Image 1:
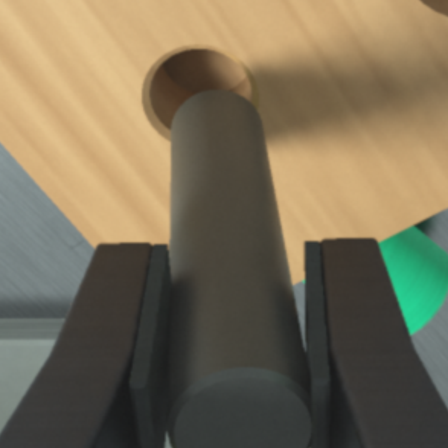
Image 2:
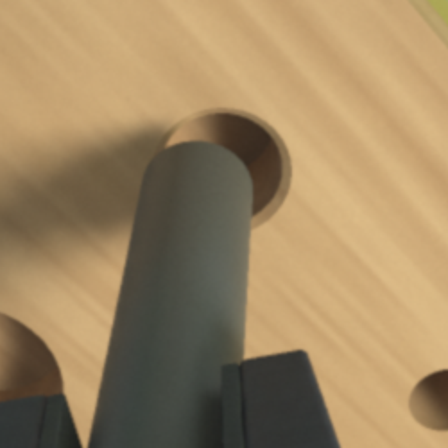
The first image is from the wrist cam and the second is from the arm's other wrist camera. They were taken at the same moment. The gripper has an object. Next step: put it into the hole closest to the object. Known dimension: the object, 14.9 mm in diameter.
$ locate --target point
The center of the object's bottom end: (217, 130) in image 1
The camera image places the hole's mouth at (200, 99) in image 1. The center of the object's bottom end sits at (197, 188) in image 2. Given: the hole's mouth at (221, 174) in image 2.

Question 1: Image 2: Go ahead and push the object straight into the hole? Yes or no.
No. Swing the object's rear end 4° right and 5° toward the camera, pivoting on its tip. Move the object 3.3 mm right and 1.5 mm away from the camera. Then push it straight in.

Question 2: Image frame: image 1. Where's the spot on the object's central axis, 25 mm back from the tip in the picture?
(223, 204)

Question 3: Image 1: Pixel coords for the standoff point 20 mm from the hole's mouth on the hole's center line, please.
(192, 158)

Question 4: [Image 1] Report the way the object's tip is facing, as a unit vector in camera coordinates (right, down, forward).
[-0.07, -0.47, 0.88]

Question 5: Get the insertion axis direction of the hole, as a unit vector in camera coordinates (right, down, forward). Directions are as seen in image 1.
[0.01, -0.53, 0.85]

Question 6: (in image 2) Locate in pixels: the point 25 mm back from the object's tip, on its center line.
(183, 296)

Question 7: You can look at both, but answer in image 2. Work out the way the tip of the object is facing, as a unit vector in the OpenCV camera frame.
[0.08, -0.60, 0.80]

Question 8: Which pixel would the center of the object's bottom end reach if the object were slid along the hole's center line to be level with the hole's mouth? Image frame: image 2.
(197, 165)

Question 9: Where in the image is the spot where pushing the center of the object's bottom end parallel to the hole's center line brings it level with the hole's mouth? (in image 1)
(218, 109)

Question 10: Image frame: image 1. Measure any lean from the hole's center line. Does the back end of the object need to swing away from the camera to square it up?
Yes
